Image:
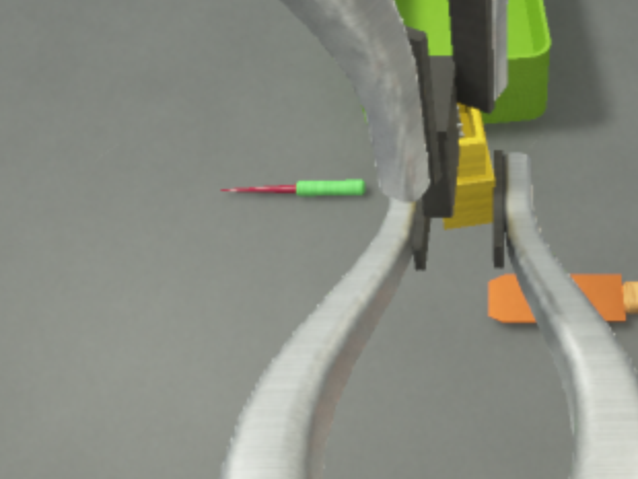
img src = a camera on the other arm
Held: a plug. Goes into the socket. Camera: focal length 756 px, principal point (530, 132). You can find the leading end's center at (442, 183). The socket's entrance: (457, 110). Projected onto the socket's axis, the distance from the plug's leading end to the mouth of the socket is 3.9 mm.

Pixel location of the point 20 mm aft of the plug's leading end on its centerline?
(434, 98)
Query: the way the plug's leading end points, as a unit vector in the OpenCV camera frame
[-0.02, 0.70, 0.71]
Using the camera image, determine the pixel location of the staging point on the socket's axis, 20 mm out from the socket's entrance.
(452, 29)
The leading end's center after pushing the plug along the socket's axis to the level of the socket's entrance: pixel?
(443, 197)
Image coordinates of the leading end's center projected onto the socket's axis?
(456, 95)
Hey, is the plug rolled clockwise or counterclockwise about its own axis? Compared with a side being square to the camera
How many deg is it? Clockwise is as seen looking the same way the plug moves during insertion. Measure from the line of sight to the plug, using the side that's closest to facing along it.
clockwise, 9 deg
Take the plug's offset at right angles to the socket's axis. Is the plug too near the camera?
Yes
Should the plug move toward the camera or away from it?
away
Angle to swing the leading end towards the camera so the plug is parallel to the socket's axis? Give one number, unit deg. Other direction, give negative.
0
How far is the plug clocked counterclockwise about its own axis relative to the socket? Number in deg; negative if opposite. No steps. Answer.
-12
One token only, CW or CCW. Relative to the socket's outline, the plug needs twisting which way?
CCW
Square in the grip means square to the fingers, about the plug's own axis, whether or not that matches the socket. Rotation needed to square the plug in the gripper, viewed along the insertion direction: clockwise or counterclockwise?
Clockwise
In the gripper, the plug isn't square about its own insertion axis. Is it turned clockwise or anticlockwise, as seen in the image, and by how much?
anticlockwise, 26°
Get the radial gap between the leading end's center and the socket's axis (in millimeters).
22 mm
